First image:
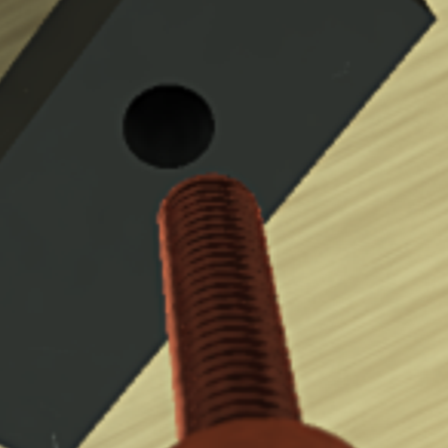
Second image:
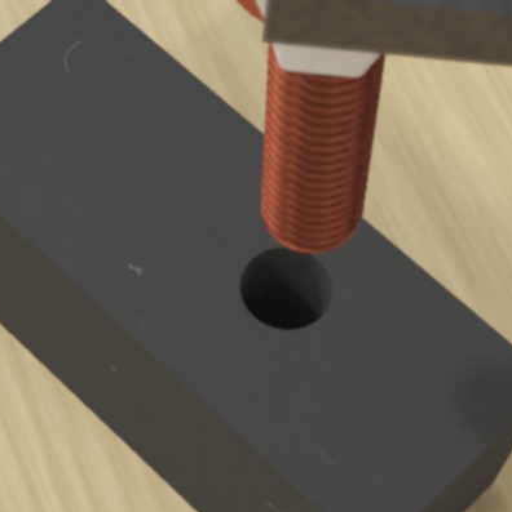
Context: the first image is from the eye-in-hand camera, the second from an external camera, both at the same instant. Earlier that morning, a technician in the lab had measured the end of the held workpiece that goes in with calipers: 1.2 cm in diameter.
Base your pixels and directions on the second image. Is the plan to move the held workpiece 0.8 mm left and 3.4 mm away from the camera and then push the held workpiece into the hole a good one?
Not yet. Tilt the held workpiece's back end 4° right, pivoting on its tip. Then make that move, and push it straight in.
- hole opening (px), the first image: [168, 127]
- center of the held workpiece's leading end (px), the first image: [209, 216]
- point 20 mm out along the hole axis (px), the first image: [175, 191]
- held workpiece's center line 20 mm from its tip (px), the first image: [223, 312]
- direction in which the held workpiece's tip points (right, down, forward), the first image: [-0.13, -0.51, 0.85]
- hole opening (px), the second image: [286, 288]
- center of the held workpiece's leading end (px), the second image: [311, 211]
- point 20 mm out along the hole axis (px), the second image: [303, 216]
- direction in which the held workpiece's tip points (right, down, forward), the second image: [0.10, 0.43, 0.90]
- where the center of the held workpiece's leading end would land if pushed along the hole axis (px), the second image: [286, 312]
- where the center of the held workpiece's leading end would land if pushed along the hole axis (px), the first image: [195, 123]

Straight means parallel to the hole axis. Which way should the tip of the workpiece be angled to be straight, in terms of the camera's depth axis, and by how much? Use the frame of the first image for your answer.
Away from the camera, 4°
